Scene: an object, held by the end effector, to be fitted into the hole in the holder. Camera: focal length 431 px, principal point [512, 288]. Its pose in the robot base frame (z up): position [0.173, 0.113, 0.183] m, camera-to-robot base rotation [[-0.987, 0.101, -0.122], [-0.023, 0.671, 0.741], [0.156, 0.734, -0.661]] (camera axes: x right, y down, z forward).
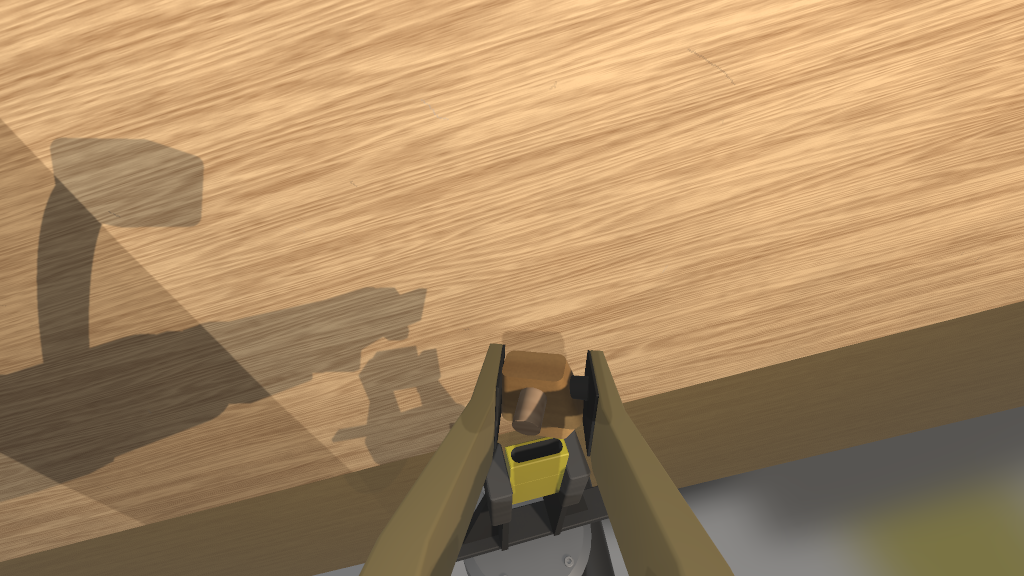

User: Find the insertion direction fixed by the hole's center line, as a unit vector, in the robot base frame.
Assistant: [0.00, 1.00, 0.03]
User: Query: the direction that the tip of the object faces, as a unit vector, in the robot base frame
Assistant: [-0.18, 0.98, 0.12]
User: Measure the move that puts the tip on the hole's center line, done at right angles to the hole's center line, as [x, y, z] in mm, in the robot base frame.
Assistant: [3.9, 0.0, 1.2]
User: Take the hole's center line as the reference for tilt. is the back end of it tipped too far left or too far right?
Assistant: left
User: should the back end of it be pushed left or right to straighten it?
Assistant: right
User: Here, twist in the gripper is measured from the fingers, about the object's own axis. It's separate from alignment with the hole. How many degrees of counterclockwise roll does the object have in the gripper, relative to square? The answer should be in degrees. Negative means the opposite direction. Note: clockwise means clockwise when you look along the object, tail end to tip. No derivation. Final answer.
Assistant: -10
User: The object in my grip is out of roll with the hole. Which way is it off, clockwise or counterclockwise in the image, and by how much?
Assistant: Clockwise, by 28°.
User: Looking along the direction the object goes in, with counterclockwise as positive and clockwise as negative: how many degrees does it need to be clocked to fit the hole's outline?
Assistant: 28°
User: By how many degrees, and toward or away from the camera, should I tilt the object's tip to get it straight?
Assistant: 2 degrees, away from the camera.
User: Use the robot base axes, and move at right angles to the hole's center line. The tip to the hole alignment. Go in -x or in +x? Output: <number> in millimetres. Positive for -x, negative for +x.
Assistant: -3.9
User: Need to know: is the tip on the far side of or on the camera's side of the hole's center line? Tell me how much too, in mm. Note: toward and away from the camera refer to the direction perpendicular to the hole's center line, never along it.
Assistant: 2.6 mm to the far side
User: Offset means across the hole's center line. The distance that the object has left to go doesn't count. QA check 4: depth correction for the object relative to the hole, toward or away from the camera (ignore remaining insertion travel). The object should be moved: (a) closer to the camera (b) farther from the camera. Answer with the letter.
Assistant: a
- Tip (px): [548, 431]
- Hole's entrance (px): [537, 450]
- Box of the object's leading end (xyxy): [529, 424, 568, 438]
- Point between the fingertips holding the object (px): [543, 375]
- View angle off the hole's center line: 23°
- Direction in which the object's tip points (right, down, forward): [0.17, 0.73, 0.66]
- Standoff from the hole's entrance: 11.7 mm
